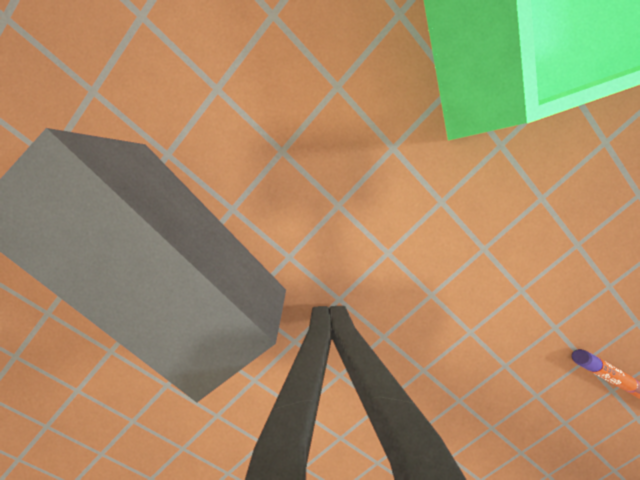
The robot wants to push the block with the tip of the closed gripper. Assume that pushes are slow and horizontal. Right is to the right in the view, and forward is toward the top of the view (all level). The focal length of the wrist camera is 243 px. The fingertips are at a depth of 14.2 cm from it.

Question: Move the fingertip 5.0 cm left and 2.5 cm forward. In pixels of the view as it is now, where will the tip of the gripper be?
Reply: [239, 275]

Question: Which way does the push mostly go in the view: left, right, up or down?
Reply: left

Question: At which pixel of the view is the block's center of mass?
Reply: [169, 265]

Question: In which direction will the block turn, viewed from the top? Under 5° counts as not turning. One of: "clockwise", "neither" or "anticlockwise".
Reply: neither

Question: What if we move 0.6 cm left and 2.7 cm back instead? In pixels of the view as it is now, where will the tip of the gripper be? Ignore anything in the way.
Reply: [319, 351]

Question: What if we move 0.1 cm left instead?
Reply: [326, 313]

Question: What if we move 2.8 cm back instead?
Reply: [328, 353]

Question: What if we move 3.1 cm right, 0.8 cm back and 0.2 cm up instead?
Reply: [380, 325]
